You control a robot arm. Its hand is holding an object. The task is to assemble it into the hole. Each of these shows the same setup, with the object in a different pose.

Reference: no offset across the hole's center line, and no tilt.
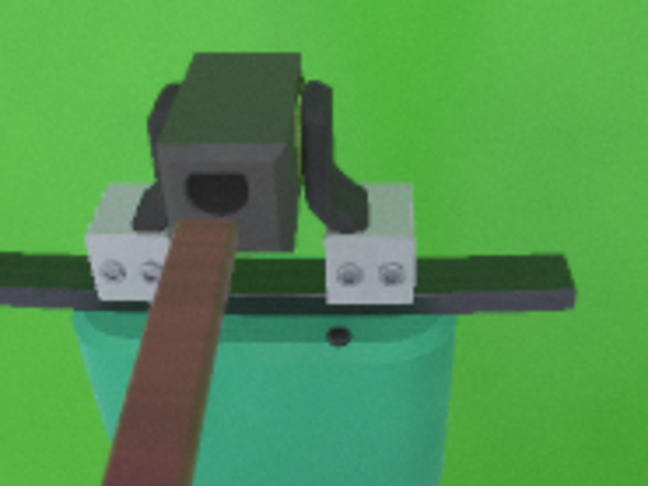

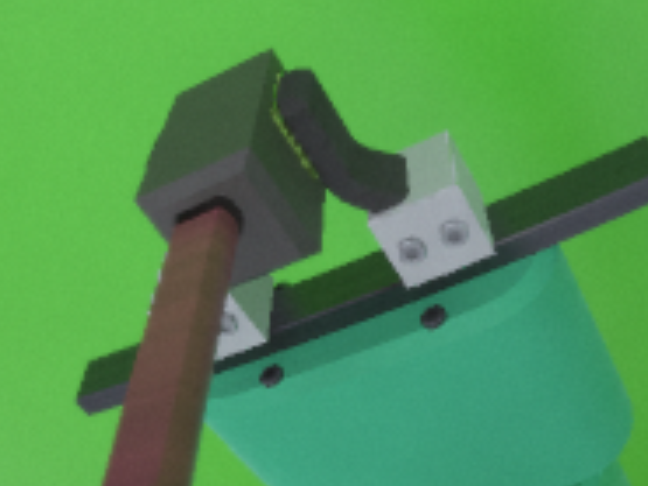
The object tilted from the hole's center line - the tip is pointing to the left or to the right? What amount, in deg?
0°
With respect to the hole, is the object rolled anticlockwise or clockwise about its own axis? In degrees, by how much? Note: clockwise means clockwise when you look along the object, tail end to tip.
0°
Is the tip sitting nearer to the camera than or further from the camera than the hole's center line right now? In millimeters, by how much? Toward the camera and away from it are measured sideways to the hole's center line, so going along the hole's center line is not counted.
Further, 0.1 mm
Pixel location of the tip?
(206, 230)

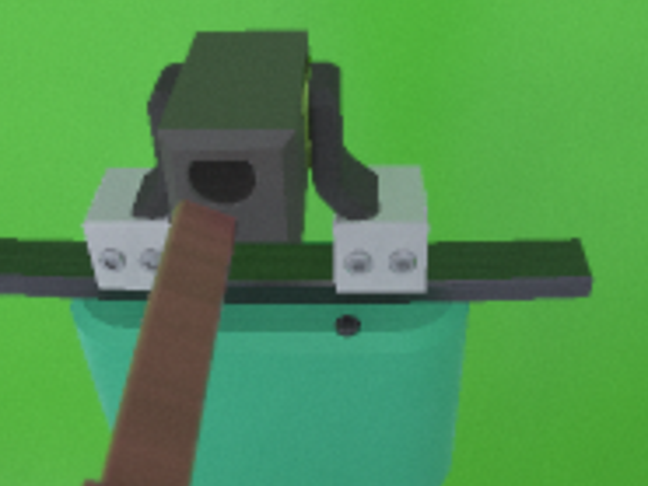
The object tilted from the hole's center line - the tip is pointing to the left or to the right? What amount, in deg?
0°
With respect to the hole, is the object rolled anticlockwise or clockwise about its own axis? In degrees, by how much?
Clockwise, 25°
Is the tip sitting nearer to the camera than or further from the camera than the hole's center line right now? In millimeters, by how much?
Further, 3.1 mm
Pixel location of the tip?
(204, 222)

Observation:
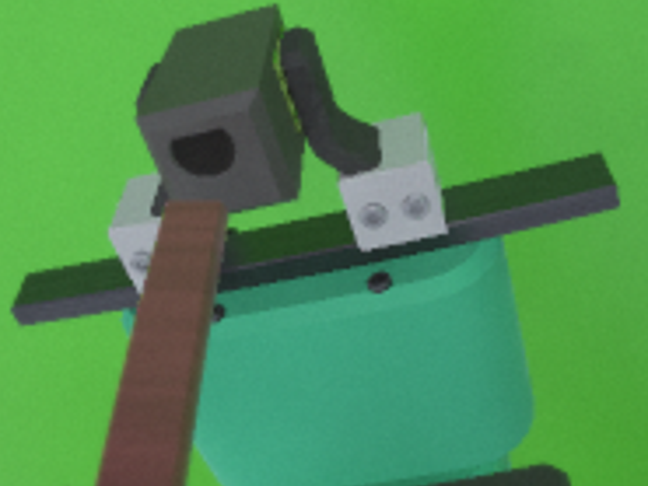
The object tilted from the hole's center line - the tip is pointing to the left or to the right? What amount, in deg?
Left, 1°
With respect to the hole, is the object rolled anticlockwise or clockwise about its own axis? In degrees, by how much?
Clockwise, 14°
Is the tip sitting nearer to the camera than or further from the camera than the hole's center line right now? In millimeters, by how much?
Further, 2.5 mm
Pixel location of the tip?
(195, 216)

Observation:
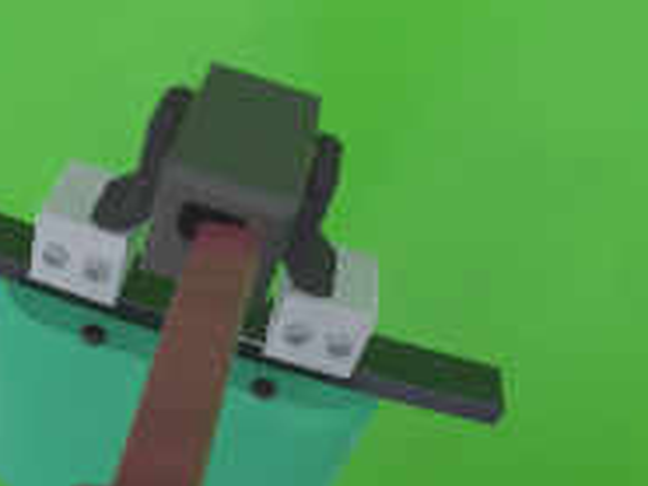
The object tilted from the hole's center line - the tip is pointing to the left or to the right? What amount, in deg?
0°
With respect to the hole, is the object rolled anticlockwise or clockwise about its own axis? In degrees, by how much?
Anticlockwise, 12°
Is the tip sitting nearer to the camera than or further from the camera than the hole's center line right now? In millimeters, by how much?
Further, 1.1 mm
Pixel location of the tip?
(228, 240)

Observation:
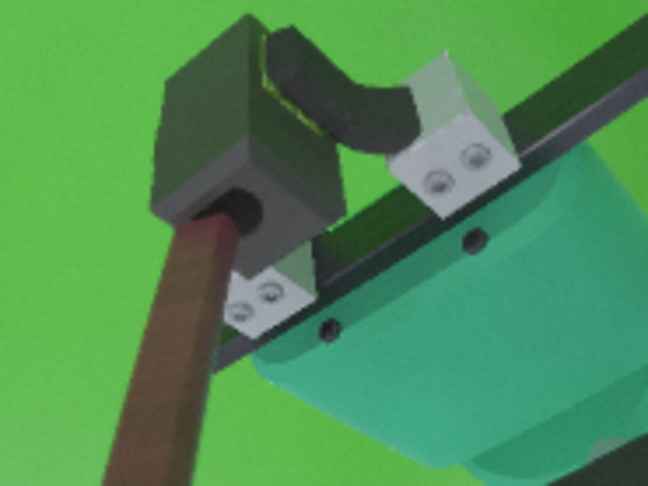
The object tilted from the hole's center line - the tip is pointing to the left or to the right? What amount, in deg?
Right, 7°
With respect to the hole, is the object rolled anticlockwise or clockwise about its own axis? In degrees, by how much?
Clockwise, 21°
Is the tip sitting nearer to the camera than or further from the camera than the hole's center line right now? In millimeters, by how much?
Further, 3.2 mm
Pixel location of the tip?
(206, 234)

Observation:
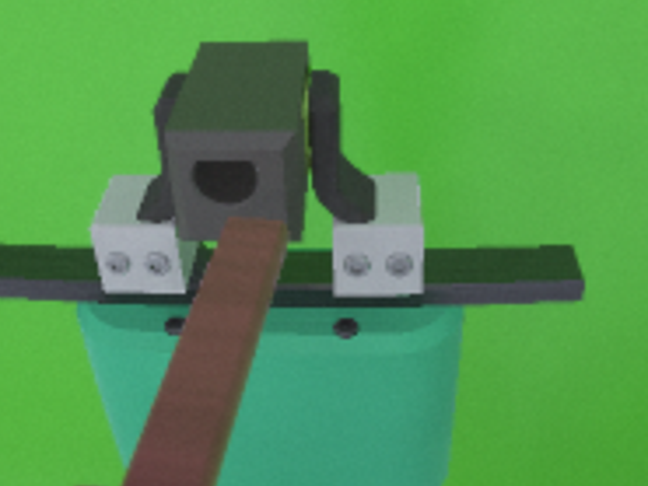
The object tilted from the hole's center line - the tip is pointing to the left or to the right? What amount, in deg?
Right, 6°
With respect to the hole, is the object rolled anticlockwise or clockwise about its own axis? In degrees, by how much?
0°
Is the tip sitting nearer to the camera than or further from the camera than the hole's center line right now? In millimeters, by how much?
Further, 0.2 mm
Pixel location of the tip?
(256, 233)
